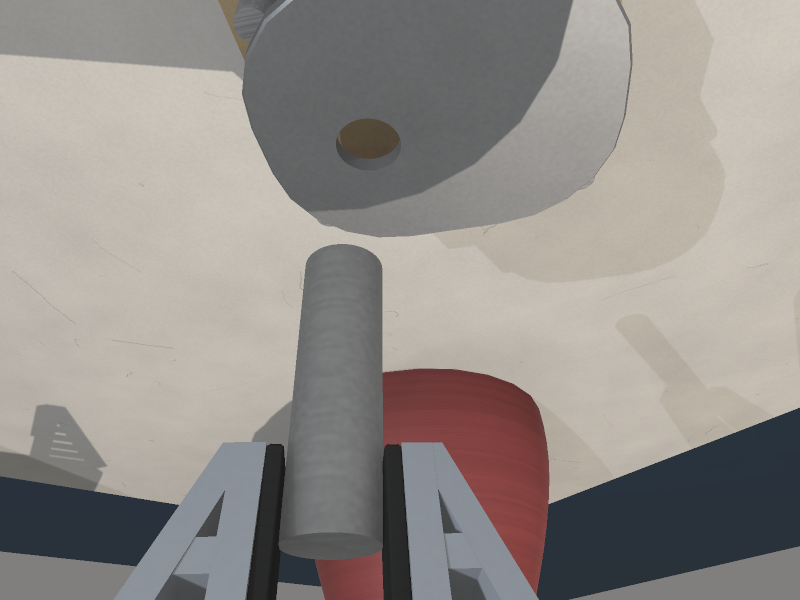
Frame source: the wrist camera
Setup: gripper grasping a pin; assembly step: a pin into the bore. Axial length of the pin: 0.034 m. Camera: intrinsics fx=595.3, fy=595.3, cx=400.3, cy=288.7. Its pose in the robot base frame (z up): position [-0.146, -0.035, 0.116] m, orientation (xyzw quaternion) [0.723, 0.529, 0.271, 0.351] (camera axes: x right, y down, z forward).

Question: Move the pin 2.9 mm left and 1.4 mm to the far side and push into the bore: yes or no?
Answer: No. That move goes the wrong way. Shift the pin 2.9 mm right and 1.4 mm to the far side. Then slide it straight in.

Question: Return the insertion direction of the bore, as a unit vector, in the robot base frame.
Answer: [0.00, 0.00, -1.00]

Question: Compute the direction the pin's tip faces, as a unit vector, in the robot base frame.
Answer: [0.00, 0.00, -1.00]
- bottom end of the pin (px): x=344, y=269
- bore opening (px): x=368, y=145
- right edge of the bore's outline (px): x=400, y=147
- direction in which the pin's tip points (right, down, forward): [-0.02, -0.79, 0.61]
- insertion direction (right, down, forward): [-0.02, -0.79, 0.61]
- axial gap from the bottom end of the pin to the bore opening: 26.4 mm
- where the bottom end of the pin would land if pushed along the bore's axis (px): x=350, y=137
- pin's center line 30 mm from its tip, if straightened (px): x=332, y=507
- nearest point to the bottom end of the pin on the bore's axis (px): x=366, y=276
